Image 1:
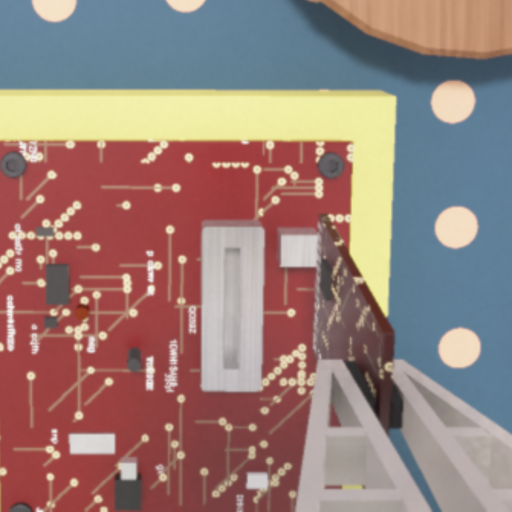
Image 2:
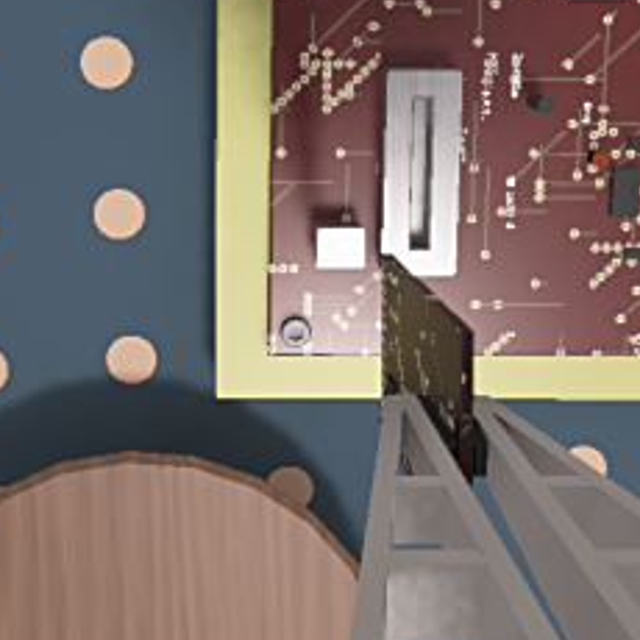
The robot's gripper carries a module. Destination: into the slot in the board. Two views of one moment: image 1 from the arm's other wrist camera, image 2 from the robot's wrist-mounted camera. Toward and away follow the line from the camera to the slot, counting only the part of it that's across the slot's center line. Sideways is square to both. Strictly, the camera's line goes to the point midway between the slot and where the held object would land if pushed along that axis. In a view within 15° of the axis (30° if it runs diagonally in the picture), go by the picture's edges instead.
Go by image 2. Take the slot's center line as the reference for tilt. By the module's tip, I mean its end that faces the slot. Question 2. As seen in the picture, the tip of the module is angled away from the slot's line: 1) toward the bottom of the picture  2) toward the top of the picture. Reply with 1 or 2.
1
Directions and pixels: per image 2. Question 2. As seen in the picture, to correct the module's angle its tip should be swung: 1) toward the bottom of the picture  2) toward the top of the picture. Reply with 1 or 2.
2
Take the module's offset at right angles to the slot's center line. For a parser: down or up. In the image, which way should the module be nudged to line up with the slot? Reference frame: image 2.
up
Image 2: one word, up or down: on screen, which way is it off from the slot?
down
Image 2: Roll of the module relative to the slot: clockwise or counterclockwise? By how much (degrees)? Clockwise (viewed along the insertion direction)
0°
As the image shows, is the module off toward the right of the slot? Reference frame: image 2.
No
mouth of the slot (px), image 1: [232, 310]
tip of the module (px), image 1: [319, 282]
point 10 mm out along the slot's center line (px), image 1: [235, 324]
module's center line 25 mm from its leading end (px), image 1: [344, 338]
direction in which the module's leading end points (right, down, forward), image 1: [0.00, -0.23, 0.97]
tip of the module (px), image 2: [386, 338]
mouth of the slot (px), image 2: [421, 174]
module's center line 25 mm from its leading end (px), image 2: [417, 382]
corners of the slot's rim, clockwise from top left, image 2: [414, 98], [433, 98], [428, 249], [410, 249]
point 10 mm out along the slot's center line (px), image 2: [432, 184]
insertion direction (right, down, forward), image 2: [0.00, -0.15, 0.99]
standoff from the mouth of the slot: 41 mm
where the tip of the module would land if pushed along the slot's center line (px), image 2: [351, 270]
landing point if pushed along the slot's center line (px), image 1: [290, 231]
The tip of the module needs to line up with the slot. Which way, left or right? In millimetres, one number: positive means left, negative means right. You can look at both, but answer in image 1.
19
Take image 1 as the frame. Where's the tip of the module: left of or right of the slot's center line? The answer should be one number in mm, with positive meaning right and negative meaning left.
19
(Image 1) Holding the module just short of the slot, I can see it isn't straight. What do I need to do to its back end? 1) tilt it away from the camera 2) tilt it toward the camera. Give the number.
2
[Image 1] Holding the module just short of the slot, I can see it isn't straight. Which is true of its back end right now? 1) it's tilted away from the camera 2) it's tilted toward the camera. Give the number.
1
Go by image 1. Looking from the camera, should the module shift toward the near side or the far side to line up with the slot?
Far side
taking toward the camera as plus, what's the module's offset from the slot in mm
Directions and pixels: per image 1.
+13 mm
